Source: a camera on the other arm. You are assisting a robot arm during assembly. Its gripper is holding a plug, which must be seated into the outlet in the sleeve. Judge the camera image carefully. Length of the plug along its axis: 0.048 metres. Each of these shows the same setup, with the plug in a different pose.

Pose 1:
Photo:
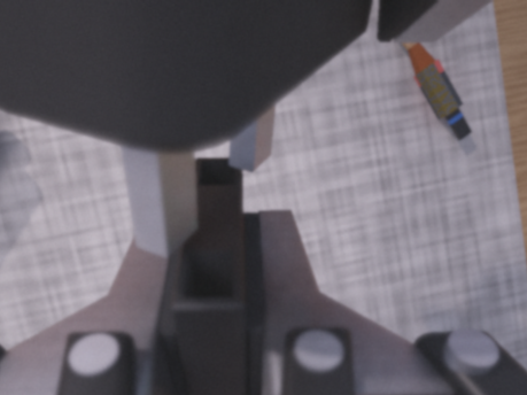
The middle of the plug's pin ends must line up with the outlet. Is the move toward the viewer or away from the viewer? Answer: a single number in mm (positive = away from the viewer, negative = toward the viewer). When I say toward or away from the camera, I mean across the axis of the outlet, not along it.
-3.1
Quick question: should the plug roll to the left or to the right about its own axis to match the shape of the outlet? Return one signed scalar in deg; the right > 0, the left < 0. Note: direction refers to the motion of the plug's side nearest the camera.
26
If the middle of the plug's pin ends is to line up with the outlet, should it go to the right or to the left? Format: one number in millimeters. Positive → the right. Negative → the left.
-0.3
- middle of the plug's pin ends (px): (214, 196)

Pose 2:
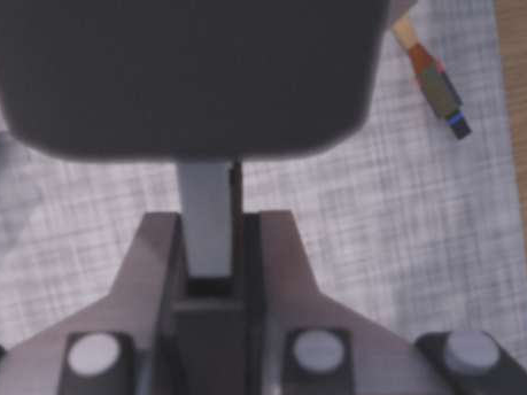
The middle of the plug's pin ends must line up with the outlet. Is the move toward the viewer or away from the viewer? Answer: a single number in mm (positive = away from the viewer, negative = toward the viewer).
-0.2
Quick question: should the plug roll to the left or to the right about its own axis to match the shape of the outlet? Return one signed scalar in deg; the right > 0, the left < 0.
0
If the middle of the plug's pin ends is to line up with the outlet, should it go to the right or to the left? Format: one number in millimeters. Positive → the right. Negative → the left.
-0.3
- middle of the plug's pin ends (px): (215, 202)

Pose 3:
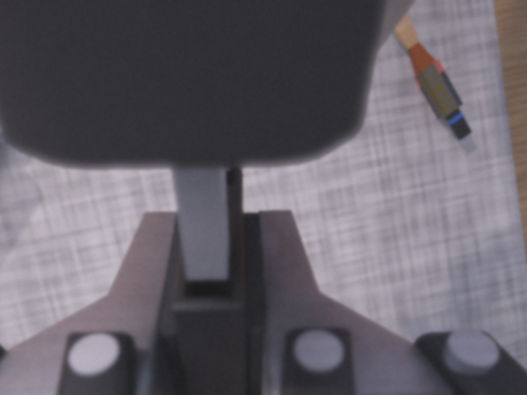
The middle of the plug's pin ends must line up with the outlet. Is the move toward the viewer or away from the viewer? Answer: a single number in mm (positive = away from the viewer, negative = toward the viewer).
0.0
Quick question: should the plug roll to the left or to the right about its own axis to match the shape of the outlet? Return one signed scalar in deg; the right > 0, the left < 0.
0
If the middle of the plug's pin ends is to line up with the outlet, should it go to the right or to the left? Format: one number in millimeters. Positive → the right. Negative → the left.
0.0
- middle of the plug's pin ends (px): (213, 204)
